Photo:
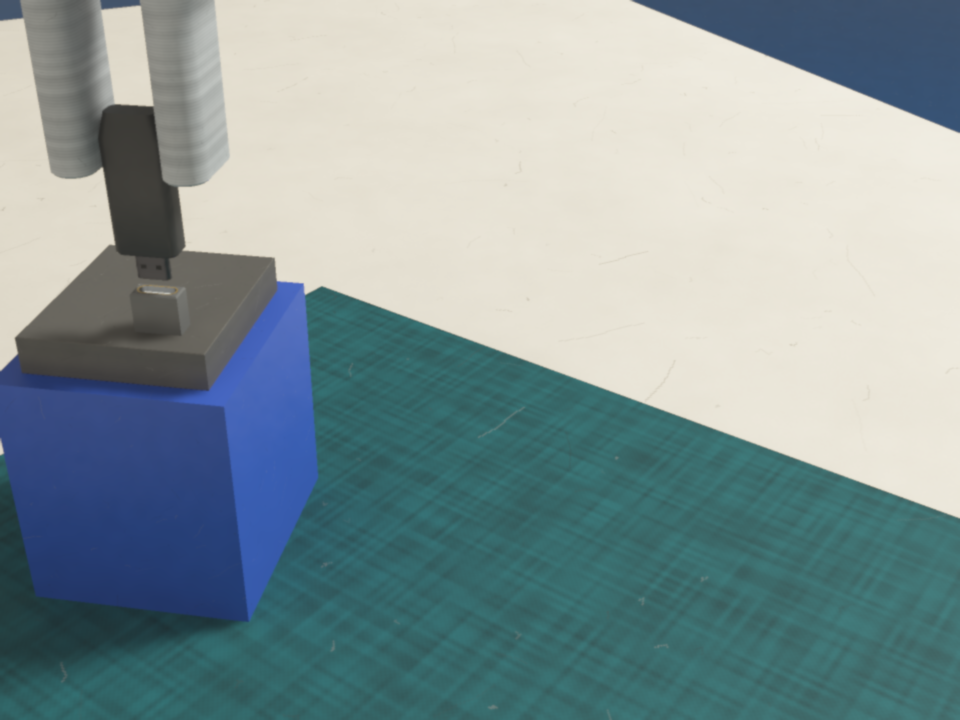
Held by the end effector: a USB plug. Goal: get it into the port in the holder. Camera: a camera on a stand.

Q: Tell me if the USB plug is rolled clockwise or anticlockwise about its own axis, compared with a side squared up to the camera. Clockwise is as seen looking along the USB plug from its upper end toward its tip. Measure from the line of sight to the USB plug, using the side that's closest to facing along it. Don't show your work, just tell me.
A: Clockwise

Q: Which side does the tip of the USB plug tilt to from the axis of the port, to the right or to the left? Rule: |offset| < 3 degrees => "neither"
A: neither

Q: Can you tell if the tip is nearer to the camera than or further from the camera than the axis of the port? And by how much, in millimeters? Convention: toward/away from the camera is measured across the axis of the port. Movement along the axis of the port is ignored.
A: Further, 0.2 mm
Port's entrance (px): (157, 289)
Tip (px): (155, 277)
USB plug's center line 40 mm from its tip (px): (131, 111)
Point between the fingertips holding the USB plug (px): (141, 166)
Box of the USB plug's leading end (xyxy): [137, 274, 172, 281]
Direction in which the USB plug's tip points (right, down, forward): [0.00, 0.86, 0.50]
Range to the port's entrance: 29.6 cm
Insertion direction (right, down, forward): [-0.01, 0.87, 0.50]

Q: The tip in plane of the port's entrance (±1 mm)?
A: No
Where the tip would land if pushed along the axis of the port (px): (156, 289)
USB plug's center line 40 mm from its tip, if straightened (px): (131, 110)
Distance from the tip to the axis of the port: 0.3 mm
